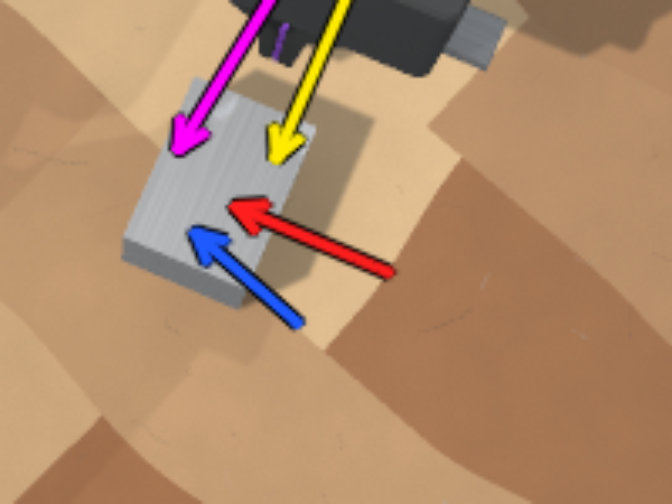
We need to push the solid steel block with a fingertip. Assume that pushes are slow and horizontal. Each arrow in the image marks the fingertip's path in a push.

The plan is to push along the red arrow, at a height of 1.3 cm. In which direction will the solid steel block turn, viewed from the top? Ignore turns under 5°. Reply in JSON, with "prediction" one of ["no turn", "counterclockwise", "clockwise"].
{"prediction": "no turn"}
